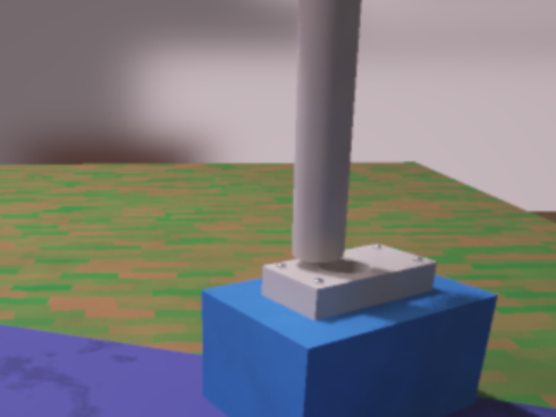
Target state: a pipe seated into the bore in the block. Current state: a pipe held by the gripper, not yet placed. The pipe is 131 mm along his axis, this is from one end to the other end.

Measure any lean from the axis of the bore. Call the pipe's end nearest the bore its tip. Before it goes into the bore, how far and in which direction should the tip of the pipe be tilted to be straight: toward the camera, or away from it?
4° toward the camera
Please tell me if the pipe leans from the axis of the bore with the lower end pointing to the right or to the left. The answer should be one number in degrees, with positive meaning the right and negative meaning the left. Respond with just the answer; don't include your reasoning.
1
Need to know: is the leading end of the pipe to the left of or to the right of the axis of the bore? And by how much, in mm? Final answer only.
left, 11.1 mm
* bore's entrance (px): [344, 265]
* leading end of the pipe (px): [318, 253]
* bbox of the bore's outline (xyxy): [318, 257, 370, 272]
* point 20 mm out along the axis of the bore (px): [349, 216]
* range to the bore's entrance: 26.3 cm
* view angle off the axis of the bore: 74 deg
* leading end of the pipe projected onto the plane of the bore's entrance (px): [317, 265]
